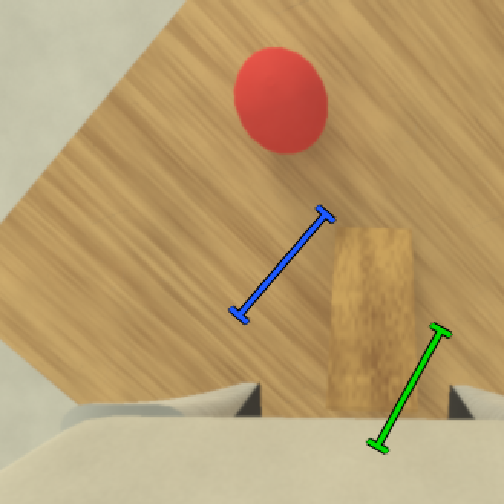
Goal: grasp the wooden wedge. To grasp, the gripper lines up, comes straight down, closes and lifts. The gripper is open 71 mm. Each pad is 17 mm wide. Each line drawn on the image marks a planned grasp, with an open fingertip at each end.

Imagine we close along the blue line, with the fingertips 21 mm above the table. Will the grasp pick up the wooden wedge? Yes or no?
No
